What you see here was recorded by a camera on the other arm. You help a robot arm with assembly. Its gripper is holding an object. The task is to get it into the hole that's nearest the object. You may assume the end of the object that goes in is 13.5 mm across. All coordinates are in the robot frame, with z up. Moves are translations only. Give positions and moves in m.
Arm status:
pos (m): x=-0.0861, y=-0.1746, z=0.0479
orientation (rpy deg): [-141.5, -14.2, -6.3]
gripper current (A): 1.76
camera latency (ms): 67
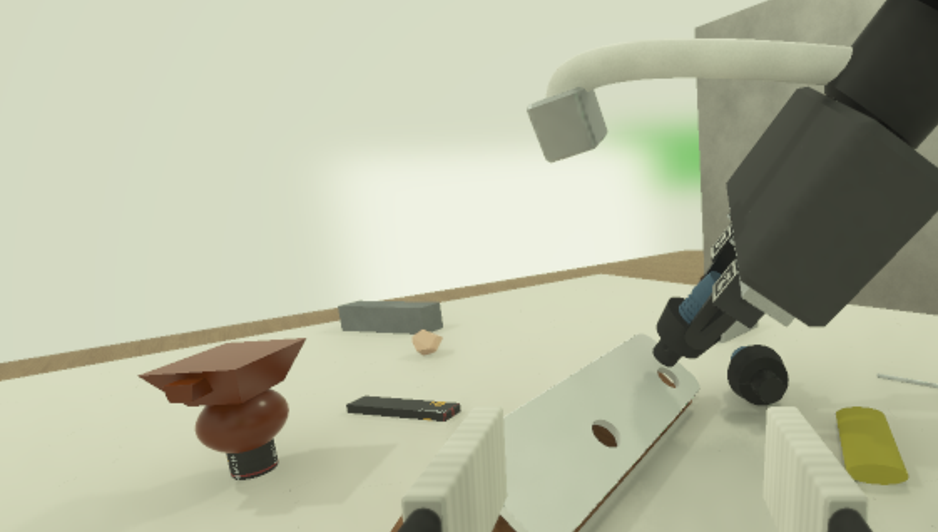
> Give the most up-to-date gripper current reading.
1.76 A
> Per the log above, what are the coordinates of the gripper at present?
x=-0.0861, y=-0.1746, z=0.0479
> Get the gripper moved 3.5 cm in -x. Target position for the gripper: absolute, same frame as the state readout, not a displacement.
x=-0.1211, y=-0.1746, z=0.0479
